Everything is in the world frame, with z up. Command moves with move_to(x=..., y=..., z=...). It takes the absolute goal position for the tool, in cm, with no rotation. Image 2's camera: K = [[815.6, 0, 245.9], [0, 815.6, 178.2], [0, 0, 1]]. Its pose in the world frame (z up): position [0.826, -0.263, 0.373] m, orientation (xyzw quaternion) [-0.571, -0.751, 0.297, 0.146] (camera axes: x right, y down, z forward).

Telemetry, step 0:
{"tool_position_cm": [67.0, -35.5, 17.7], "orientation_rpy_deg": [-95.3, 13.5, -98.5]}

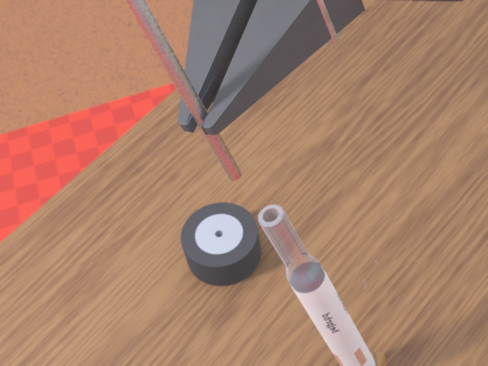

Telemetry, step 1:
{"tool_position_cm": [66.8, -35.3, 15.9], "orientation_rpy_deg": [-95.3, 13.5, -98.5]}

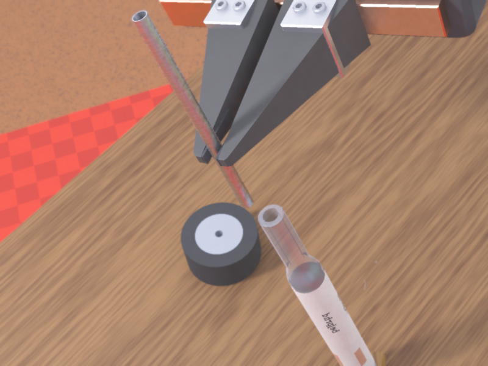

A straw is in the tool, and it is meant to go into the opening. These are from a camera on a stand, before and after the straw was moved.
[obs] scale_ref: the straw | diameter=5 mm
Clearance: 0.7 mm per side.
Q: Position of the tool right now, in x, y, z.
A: [66.8, -35.3, 15.9]
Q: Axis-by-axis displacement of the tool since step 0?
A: [-0.2, 0.2, -1.8]
